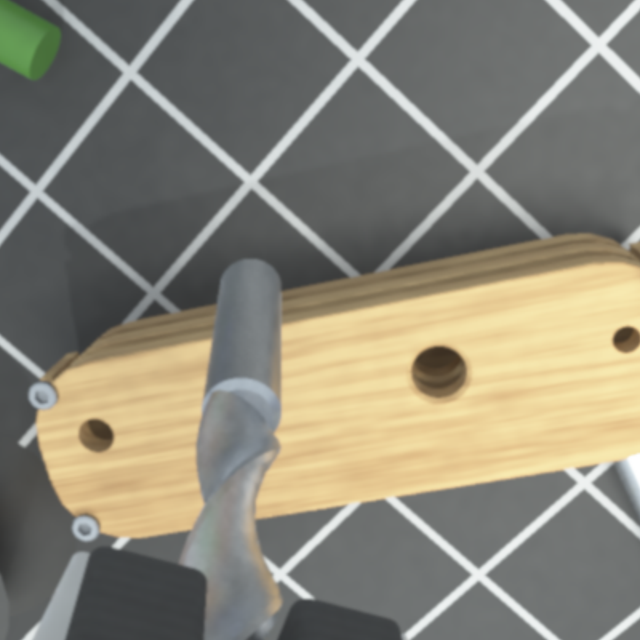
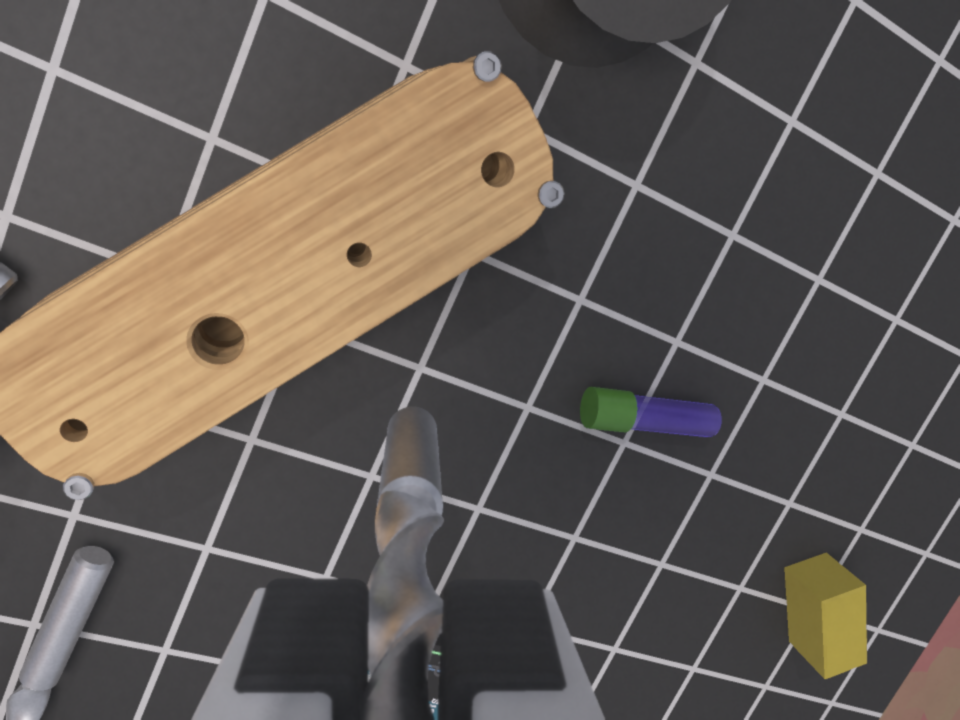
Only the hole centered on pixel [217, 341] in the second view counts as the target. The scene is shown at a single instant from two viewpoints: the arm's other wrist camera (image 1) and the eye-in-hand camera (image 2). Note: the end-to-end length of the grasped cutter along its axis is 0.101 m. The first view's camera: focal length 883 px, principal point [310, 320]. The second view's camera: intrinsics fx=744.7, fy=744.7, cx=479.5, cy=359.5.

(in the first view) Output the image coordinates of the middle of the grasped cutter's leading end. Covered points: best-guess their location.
[251, 284]
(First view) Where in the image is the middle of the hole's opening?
[439, 373]
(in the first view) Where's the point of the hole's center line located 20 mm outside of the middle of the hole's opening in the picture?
[443, 408]
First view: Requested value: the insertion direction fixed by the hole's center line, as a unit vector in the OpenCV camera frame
[0.09, -0.28, 0.96]
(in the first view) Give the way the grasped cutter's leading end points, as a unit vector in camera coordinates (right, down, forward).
[-0.03, -0.43, 0.90]
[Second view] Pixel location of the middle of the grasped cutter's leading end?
[412, 428]
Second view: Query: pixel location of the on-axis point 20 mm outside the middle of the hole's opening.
[210, 368]
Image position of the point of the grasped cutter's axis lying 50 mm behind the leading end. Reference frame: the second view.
[409, 521]
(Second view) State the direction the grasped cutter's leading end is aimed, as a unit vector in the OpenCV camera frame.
[-0.08, -0.20, 0.98]
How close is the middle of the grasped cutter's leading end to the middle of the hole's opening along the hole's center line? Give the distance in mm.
28.6 mm
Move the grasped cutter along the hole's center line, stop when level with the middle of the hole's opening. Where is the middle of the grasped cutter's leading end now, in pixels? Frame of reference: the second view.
[394, 384]
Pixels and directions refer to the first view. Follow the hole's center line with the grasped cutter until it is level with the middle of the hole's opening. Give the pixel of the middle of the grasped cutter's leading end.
[272, 252]
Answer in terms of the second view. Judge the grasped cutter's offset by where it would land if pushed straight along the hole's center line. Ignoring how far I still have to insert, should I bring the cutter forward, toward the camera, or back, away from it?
I should bring it forward.
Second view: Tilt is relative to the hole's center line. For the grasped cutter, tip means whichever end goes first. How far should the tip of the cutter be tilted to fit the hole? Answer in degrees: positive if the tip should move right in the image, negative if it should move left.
-9.2°
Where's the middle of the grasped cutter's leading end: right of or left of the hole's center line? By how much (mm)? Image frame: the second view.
Right, 41.6 mm
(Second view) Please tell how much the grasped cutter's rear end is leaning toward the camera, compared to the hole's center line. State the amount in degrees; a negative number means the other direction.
7.1
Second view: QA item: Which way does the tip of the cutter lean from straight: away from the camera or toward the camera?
The tip leans 7.1° away from the camera.
